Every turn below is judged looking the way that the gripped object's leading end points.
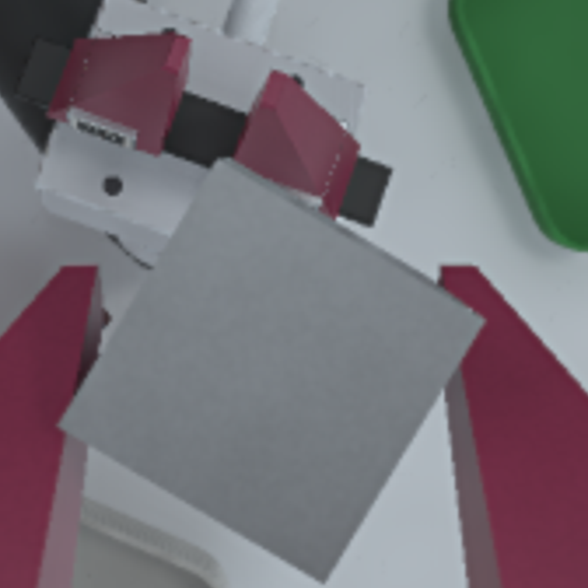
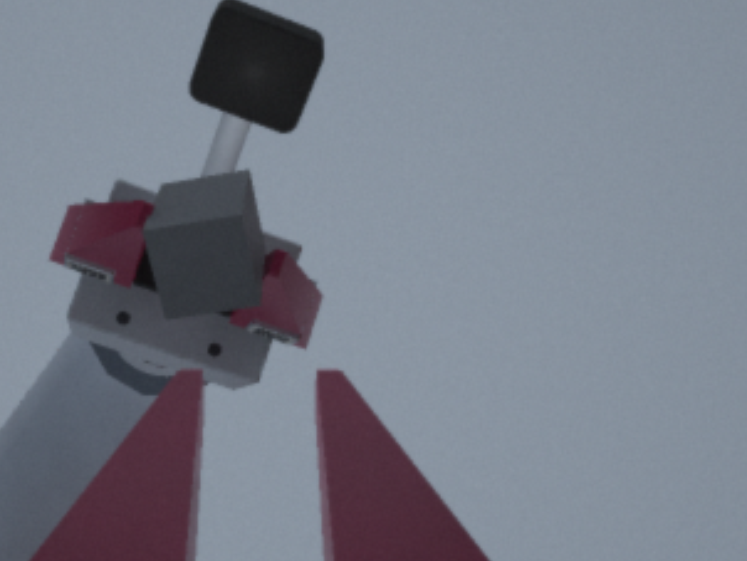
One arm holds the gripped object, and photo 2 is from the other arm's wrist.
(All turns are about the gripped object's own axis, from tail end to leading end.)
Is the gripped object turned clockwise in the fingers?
Yes
